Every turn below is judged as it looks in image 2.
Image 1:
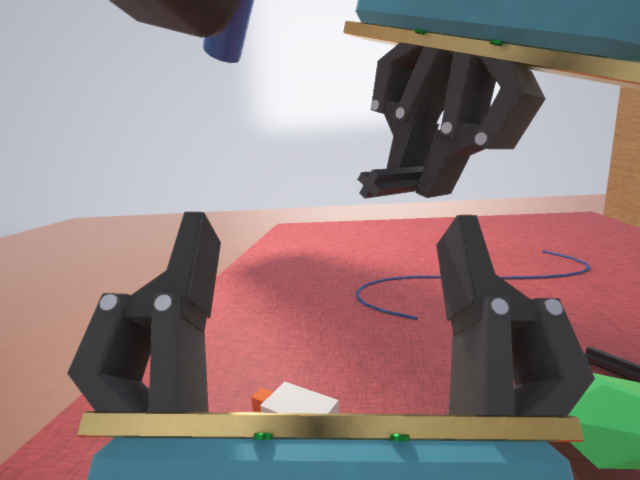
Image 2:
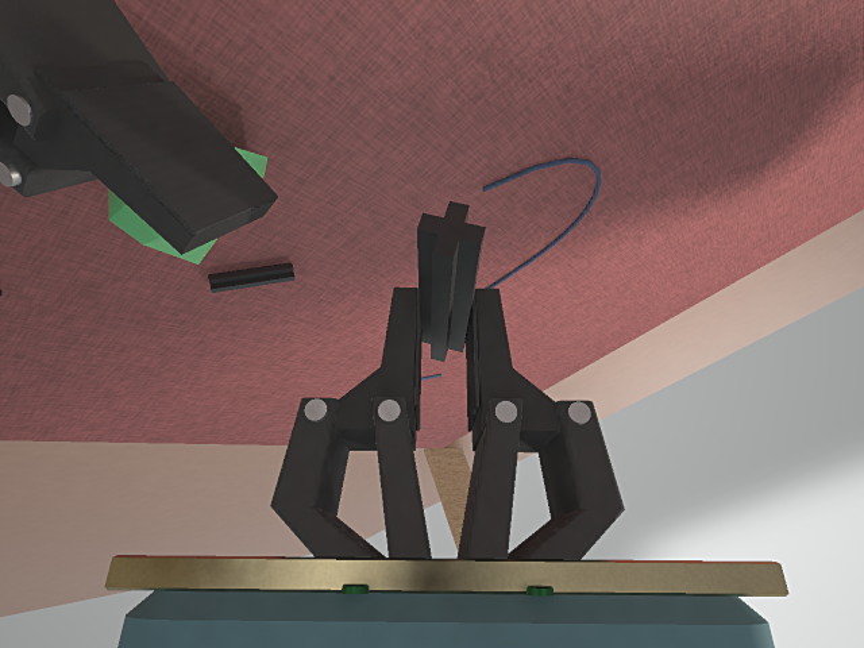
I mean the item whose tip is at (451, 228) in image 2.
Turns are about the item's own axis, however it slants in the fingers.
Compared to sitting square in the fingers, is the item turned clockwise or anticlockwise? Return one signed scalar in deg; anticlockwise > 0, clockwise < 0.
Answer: -15
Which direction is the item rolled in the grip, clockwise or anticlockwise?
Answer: clockwise
